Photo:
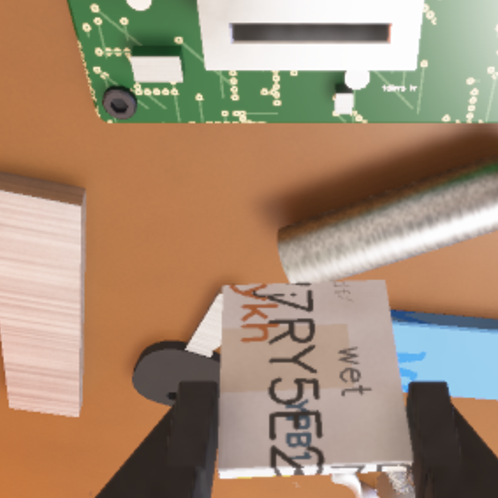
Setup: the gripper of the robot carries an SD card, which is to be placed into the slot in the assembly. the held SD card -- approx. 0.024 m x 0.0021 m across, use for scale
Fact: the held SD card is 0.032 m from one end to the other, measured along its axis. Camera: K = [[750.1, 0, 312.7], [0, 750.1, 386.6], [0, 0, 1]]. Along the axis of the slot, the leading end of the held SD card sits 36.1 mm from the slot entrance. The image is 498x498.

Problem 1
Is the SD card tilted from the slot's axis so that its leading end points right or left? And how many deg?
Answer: left, 3°
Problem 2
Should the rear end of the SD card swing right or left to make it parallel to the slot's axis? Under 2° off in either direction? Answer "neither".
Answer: left
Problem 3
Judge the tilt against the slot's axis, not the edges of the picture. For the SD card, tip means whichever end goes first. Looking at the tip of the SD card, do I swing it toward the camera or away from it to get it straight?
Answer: Toward
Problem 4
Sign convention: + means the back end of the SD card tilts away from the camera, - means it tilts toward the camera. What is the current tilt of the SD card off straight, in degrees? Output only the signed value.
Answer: -2
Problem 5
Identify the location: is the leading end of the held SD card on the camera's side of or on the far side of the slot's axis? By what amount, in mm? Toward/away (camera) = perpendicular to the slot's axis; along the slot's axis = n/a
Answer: far side, 19 mm
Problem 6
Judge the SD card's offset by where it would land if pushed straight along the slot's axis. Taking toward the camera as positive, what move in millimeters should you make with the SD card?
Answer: 19 mm
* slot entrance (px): x=310, y=33
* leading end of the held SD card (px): x=304, y=286
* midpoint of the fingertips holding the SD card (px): x=313, y=400
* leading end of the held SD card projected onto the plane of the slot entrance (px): x=305, y=138
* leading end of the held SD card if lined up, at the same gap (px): x=309, y=182
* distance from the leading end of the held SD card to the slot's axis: 19 mm
